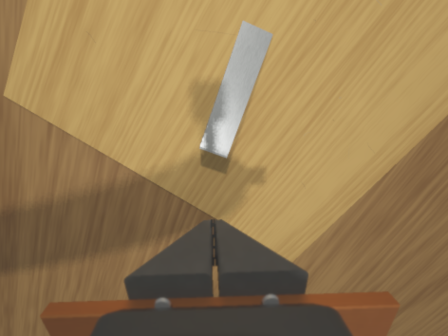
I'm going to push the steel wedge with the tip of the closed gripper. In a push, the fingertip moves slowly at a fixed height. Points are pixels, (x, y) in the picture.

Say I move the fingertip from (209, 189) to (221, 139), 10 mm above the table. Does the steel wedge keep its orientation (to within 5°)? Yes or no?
Yes
